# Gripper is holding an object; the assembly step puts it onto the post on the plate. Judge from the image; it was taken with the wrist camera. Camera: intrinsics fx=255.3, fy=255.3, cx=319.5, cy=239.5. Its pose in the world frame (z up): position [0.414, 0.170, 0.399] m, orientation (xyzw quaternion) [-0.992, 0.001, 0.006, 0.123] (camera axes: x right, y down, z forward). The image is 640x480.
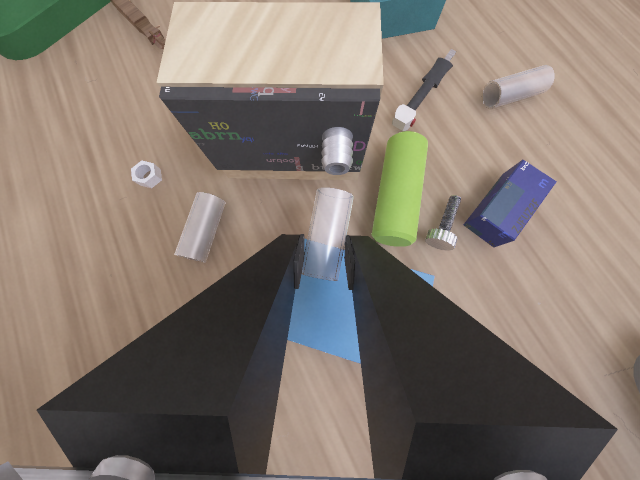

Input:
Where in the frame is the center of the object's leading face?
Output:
[335, 193]
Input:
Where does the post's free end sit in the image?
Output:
[337, 169]
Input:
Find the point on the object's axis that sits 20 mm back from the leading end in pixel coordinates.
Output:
[325, 241]
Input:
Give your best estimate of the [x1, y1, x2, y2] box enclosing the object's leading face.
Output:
[316, 187, 353, 198]
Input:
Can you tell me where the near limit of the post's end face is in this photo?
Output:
[337, 162]
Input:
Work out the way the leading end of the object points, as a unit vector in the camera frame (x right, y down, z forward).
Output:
[0.19, -0.98, 0.06]
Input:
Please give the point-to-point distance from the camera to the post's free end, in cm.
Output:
10.3 cm
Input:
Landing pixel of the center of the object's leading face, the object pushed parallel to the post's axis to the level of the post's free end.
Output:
[335, 176]
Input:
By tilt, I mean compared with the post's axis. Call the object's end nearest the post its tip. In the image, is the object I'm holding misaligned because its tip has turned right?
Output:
Yes
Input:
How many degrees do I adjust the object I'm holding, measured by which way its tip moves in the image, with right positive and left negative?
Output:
-10°
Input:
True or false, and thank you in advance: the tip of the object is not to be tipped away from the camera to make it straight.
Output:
False
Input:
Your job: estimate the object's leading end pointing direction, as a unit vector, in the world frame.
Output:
[0.19, 0.97, 0.18]
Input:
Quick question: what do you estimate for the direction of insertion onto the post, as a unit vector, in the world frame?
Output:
[0.02, 1.00, 0.00]
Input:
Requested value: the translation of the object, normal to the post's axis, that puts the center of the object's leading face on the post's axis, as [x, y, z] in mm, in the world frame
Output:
[0.4, 0.0, 5.8]
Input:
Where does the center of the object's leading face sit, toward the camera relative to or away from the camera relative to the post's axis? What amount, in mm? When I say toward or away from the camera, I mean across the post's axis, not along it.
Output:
6 mm away
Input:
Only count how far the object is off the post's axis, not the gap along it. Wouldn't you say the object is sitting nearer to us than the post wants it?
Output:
No
